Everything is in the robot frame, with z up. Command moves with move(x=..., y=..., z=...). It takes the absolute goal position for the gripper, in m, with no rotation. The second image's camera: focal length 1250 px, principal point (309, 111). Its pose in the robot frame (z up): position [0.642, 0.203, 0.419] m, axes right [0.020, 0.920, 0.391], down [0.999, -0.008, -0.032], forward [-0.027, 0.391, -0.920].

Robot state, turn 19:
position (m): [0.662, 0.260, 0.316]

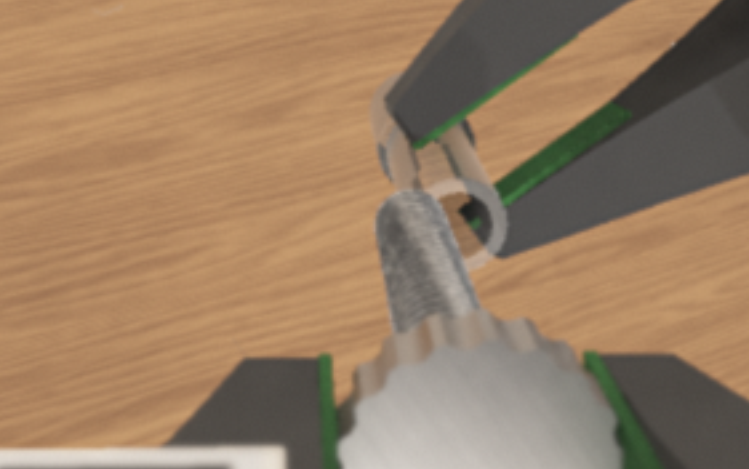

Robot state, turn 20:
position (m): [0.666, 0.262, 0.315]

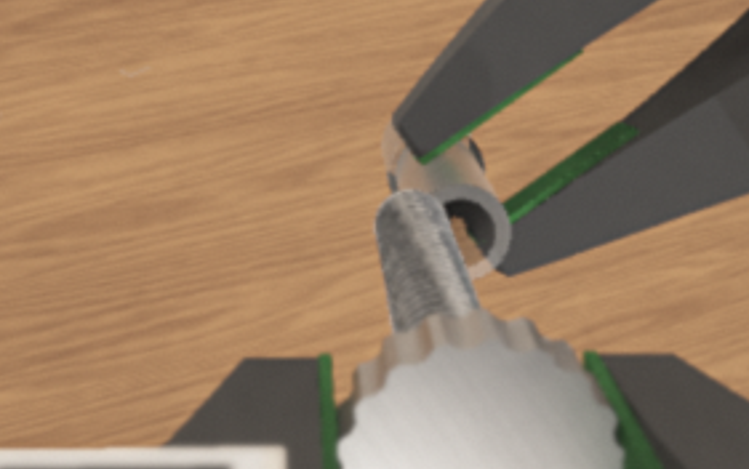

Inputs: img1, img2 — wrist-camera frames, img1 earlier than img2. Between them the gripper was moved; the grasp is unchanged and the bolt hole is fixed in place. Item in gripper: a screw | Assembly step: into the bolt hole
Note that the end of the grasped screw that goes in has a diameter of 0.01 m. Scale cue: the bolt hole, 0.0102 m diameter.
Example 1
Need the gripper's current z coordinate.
0.315 m

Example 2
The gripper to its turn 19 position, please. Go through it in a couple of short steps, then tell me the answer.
Now at [0.666, 0.262, 0.315]
Move by [-0.004, -0.002, 0.001]
x: 0.666 - 0.004 = 0.662
y: 0.262 - 0.002 = 0.260
z: 0.315 + 0.001 = 0.316
Answer: move(x=0.662, y=0.260, z=0.316)

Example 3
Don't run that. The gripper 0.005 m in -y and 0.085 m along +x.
move(x=0.751, y=0.257, z=0.315)
